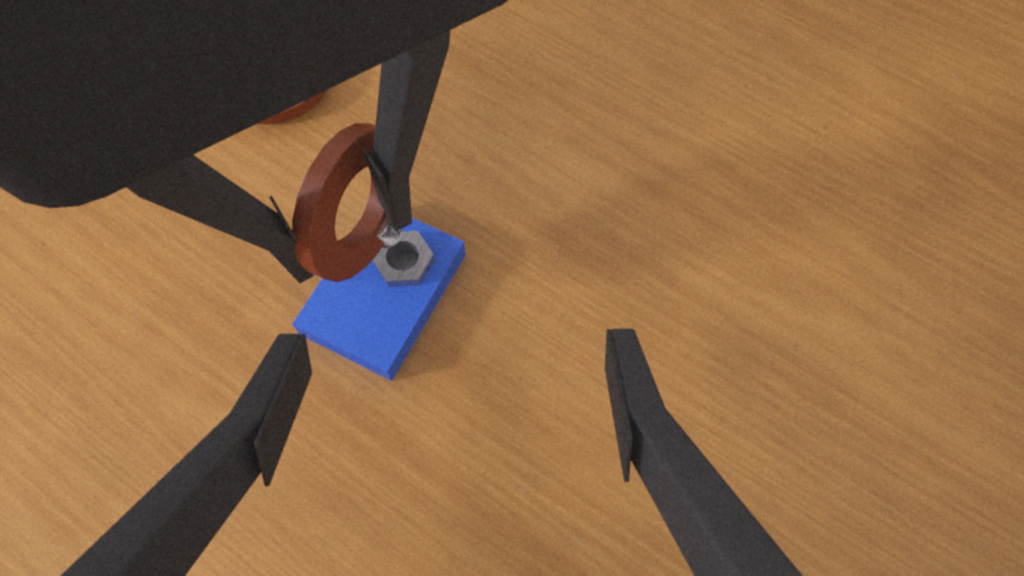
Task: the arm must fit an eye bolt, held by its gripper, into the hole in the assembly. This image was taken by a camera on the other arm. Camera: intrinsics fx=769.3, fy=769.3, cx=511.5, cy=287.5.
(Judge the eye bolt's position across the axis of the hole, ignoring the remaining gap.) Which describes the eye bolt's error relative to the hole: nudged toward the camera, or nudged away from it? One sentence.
It's nudged away from the camera.

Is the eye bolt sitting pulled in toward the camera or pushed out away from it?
Pushed out away from the camera, 3.2 mm.

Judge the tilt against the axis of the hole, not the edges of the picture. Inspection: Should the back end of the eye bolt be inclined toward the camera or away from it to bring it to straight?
The back end should be inclined 4° away from the camera.

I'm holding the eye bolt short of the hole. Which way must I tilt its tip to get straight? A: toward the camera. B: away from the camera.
A

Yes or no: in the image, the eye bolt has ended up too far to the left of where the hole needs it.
Yes

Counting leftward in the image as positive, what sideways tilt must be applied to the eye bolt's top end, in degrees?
-14°

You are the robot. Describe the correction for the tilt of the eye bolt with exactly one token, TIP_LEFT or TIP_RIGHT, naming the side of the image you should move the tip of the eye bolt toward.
TIP_LEFT
